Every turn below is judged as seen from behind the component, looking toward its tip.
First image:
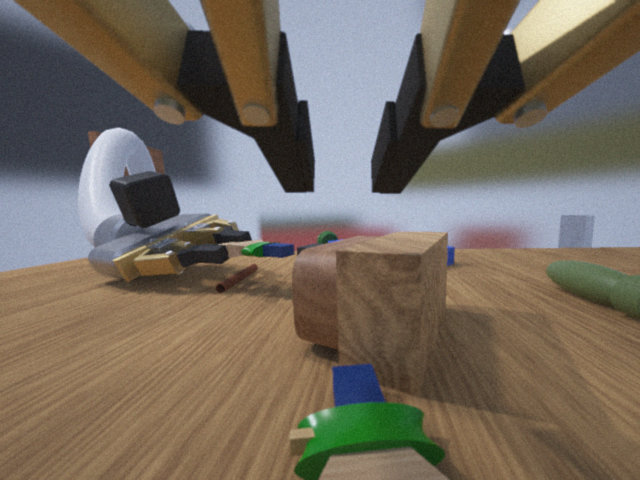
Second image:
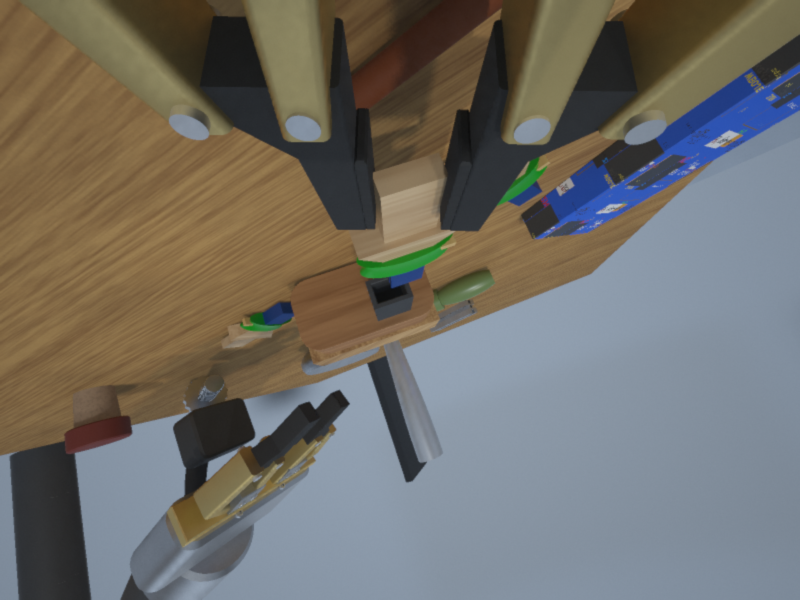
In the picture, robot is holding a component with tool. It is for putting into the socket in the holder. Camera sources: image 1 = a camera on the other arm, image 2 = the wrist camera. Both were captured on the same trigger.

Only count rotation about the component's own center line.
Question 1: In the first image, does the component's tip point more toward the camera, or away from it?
toward
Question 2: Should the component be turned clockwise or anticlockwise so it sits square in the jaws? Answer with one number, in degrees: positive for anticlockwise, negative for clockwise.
-20
